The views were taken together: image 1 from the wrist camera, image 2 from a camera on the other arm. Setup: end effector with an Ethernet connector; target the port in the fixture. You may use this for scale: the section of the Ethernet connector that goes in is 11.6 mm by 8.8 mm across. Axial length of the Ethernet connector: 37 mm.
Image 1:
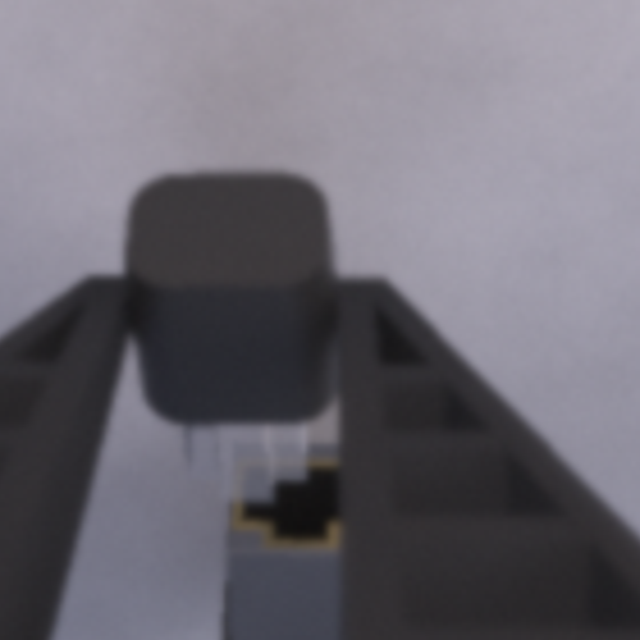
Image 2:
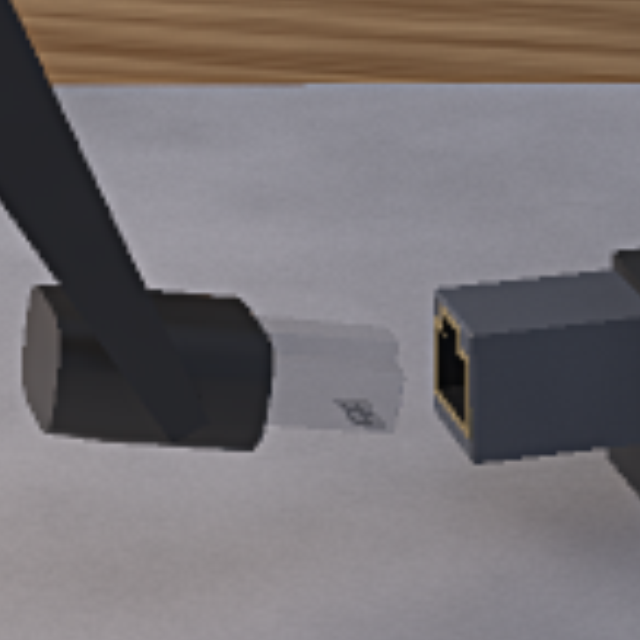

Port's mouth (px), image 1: [302, 494]
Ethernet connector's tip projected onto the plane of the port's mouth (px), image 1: [251, 509]
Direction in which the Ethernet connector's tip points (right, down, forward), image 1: [0.04, 0.71, 0.70]
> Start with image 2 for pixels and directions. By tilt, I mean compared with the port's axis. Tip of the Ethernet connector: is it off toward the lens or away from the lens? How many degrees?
Away from the lens, 5°
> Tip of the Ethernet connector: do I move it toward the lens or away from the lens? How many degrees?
Toward the lens, 5°
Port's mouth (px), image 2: [451, 376]
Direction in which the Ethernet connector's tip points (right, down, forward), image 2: [0.94, 0.00, 0.34]
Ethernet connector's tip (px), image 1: [249, 451]
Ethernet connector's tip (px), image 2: [385, 385]
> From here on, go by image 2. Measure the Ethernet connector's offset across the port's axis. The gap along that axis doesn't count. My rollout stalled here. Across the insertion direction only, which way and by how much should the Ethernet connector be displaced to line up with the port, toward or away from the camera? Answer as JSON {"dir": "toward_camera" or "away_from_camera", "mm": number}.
{"dir": "away_from_camera", "mm": 6}
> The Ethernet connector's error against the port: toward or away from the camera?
Toward
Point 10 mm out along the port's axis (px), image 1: [301, 427]
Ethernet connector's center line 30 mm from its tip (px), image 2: [108, 363]
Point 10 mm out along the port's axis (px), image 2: [362, 386]
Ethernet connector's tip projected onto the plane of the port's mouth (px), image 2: [464, 375]
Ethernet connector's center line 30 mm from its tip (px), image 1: [232, 276]
